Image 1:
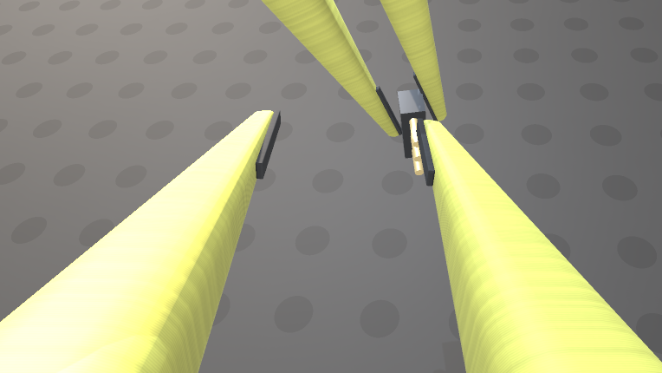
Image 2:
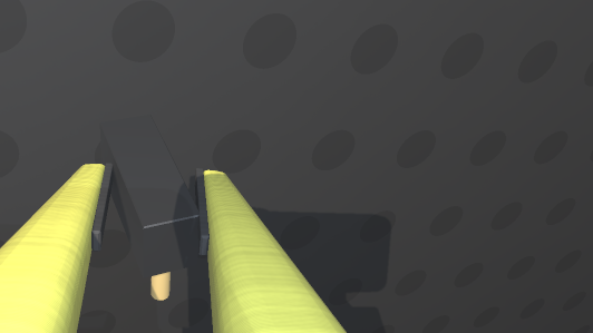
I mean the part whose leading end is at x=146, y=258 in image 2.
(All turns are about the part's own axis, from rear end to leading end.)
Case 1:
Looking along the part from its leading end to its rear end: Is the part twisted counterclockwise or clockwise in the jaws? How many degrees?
Clockwise, 19°

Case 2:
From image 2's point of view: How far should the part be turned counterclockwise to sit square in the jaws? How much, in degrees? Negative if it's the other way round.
-19

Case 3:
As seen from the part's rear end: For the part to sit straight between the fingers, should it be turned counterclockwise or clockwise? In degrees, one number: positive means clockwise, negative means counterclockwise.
19

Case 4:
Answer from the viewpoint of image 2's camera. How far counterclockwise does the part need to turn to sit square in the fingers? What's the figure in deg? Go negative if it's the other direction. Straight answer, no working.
-19
